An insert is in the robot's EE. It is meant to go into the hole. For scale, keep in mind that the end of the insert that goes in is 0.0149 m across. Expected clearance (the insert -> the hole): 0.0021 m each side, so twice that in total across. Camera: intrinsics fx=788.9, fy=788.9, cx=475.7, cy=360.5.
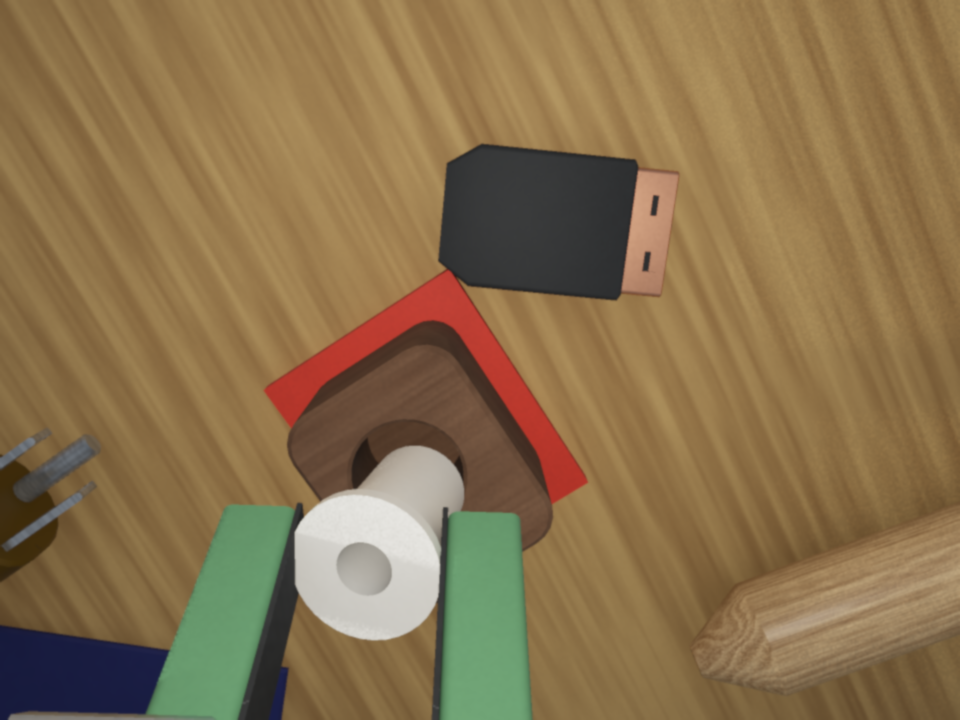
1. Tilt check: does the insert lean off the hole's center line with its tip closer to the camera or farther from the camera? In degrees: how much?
3.1° closer

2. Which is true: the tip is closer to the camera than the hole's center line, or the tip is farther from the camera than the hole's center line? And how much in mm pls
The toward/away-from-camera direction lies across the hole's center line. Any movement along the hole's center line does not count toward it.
1 mm closer

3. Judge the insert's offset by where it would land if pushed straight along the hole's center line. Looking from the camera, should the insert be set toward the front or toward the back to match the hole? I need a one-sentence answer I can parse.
It should be set toward the back.

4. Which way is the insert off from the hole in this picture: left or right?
right

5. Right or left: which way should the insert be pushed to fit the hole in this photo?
It should be pushed to the left.

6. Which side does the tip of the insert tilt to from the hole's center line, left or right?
Right
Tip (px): (418, 490)
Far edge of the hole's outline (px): (398, 528)
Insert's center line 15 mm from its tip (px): (390, 531)
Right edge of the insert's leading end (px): (463, 502)
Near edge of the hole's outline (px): (416, 423)
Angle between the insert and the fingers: 22.6°
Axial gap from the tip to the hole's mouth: 8 mm
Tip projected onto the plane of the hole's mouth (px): (421, 471)
